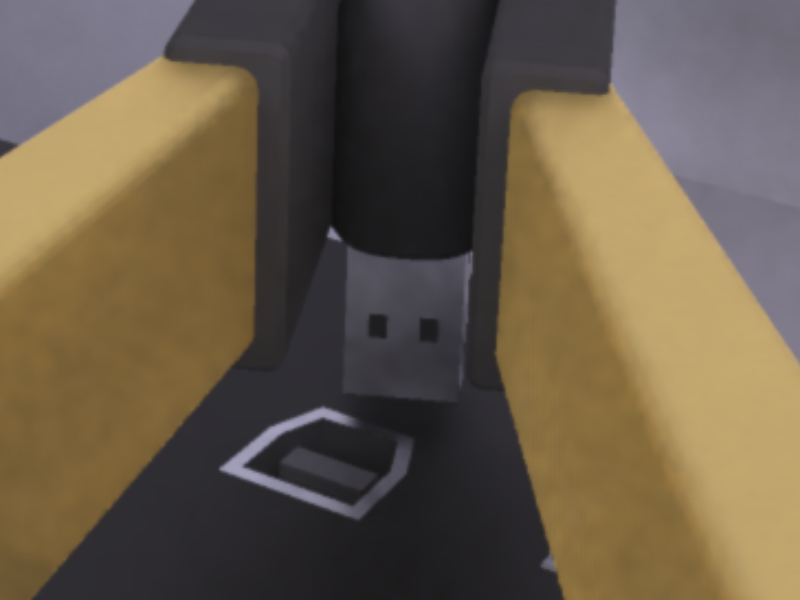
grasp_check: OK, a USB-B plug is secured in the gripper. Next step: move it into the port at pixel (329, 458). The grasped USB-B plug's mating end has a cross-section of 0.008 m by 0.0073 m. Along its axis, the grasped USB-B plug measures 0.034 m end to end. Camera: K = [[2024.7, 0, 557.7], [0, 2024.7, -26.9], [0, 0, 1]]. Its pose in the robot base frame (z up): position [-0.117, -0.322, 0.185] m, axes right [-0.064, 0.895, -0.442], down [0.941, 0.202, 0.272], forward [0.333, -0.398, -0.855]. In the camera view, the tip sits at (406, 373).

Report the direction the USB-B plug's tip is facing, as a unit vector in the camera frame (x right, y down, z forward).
[-0.06, 0.94, 0.33]
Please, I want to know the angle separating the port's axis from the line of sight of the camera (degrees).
57 degrees
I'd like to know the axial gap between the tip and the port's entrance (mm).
2 mm
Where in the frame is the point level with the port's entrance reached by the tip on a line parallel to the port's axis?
(405, 395)
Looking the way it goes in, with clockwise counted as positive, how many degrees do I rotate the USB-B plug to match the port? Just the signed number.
+23
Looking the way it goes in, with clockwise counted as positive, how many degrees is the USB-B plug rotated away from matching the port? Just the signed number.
-23
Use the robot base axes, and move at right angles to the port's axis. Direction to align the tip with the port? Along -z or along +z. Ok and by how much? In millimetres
+z, 10 mm
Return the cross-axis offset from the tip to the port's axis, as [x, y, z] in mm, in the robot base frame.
[0.0, -0.3, 9.6]
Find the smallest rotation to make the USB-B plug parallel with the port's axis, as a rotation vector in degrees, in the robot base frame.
[0, 0, 0]
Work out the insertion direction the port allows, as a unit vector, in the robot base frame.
[1.00, 0.00, 0.00]
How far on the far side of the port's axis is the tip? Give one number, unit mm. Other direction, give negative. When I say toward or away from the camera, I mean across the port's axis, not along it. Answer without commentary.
8
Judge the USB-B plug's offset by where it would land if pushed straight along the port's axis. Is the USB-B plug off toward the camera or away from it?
away
